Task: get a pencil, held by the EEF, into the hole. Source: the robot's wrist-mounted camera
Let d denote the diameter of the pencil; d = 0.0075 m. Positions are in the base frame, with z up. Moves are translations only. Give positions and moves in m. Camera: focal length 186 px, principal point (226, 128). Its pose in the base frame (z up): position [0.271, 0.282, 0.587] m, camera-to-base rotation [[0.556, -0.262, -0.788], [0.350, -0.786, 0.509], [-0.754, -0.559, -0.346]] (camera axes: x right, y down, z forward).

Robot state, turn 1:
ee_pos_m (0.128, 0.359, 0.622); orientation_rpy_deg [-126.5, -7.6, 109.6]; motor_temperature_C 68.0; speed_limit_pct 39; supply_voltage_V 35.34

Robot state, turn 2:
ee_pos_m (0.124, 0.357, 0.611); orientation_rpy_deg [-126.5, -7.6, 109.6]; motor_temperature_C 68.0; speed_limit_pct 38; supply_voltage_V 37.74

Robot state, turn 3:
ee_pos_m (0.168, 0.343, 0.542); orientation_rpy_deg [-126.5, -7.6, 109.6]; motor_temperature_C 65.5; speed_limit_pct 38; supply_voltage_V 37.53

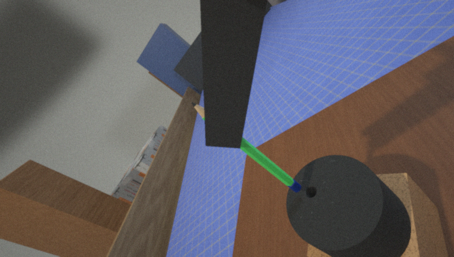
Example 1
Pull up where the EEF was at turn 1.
(0.128, 0.359, 0.622)
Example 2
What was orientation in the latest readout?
[-126.5, -7.6, 109.6]
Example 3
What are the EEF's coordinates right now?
(0.168, 0.343, 0.542)
